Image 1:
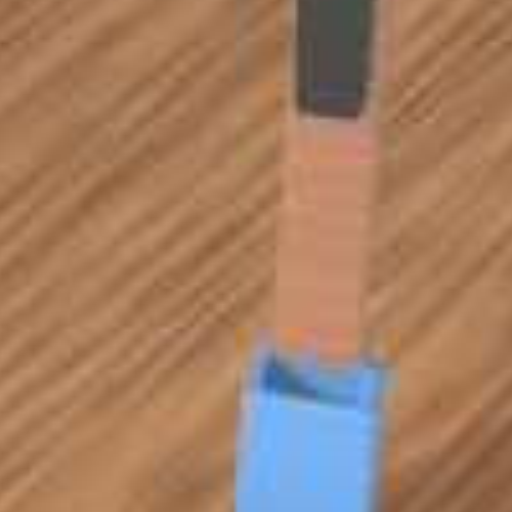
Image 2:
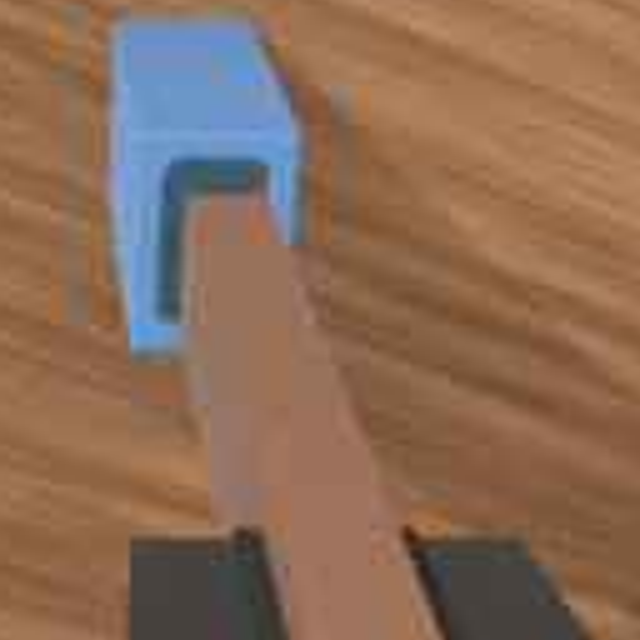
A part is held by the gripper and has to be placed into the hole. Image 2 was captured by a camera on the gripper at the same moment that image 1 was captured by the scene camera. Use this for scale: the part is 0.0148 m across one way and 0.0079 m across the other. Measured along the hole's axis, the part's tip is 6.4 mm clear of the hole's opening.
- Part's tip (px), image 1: [317, 346]
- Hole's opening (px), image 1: [315, 377]
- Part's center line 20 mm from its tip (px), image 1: [325, 250]
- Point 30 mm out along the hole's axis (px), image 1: [325, 233]
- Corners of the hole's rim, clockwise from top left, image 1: [271, 351], [370, 367], [360, 404], [259, 388]
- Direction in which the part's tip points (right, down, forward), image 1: [-0.03, 0.84, 0.54]
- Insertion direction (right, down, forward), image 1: [-0.03, 0.84, 0.55]
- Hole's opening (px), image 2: [215, 245]
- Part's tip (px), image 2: [224, 271]
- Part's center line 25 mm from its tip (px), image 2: [259, 391]
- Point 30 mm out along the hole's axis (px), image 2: [254, 382]
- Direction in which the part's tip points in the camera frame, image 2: [-0.05, -0.38, 0.92]
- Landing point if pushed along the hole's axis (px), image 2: [216, 245]
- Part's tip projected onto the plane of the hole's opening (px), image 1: [315, 377]

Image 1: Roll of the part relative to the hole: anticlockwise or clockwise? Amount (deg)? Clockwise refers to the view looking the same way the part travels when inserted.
0°

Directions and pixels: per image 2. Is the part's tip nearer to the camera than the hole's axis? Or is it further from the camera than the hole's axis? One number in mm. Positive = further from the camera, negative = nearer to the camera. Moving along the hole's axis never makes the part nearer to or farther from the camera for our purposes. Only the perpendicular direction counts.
+0.1

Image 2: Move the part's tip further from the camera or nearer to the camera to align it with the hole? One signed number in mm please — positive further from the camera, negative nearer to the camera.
-0.1
